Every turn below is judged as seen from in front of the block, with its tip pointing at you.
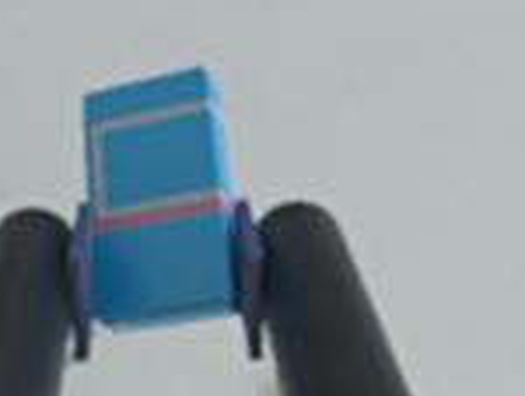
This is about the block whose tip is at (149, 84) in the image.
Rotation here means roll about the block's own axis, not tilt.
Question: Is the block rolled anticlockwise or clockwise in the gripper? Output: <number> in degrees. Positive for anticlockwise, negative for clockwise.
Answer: -18

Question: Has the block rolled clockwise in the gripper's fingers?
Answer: yes
